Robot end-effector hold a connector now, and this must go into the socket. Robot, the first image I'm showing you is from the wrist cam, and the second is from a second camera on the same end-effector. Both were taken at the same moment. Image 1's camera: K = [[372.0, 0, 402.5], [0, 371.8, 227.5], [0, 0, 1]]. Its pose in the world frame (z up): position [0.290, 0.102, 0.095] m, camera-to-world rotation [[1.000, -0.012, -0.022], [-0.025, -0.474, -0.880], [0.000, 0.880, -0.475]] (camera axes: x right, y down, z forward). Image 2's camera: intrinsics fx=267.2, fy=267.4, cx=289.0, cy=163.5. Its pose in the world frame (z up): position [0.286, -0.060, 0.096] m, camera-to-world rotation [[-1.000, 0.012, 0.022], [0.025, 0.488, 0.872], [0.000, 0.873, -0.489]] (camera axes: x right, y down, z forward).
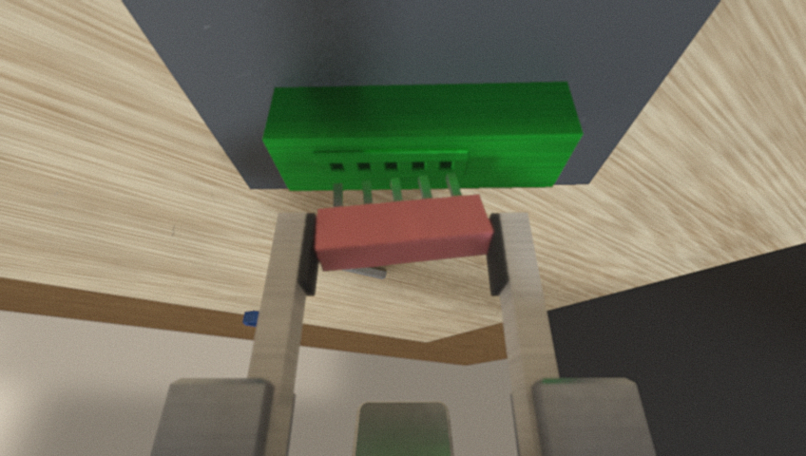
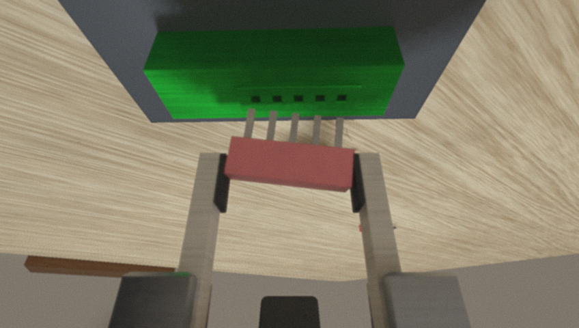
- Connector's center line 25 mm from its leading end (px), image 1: (405,250)
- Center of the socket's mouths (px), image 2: (298,99)
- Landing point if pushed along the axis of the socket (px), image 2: (295,101)
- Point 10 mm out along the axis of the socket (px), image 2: (298,121)
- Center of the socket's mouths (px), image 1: (391,166)
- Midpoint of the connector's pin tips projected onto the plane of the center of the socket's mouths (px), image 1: (395,164)
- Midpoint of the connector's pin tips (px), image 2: (295,114)
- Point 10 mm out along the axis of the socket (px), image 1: (391,195)

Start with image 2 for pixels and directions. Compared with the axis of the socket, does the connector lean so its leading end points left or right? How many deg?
Right, 7.2 degrees

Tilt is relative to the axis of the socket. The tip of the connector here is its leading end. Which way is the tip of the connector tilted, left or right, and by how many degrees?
Right, 7.2 degrees

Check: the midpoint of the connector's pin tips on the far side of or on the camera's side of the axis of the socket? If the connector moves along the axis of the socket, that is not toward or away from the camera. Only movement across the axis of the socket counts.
Far side

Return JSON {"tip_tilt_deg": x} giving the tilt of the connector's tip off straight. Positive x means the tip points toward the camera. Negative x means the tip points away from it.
{"tip_tilt_deg": 12.7}

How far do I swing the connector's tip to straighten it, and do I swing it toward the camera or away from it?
12.7°, away from the camera
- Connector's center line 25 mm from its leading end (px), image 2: (287,181)
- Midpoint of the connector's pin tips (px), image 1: (394,181)

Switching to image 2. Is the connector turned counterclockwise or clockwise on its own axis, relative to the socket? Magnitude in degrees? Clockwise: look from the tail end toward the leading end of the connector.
Clockwise, 1.4 degrees
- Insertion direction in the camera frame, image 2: [0.00, -0.87, 0.49]

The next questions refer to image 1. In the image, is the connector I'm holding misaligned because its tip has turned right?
No

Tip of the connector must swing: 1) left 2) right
2
